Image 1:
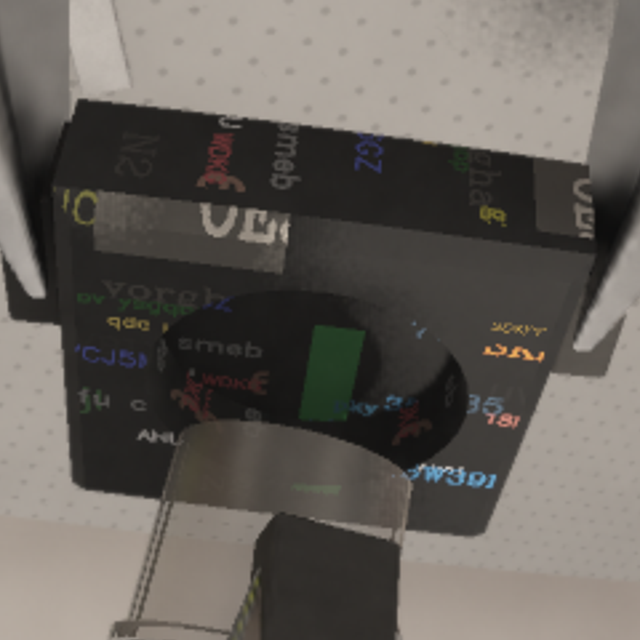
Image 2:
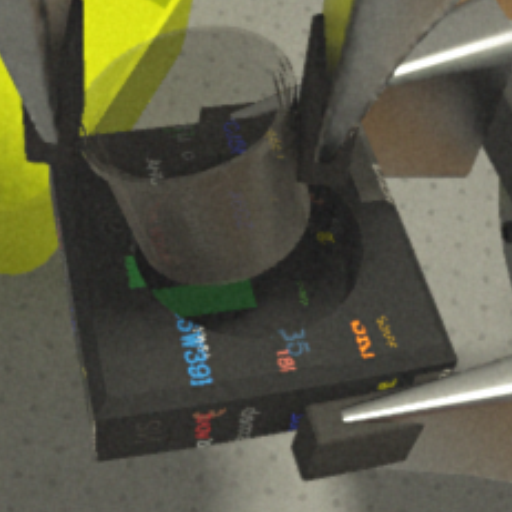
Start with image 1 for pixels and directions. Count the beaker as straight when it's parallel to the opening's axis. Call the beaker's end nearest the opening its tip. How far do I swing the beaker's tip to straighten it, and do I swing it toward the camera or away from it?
16°, away from the camera
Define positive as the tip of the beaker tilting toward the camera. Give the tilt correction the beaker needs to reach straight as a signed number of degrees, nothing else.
-16
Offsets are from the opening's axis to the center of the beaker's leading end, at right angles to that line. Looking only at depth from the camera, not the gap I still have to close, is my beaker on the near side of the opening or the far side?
It's on the far side.
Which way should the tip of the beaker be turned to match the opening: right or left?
Left
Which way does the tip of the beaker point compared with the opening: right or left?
Right
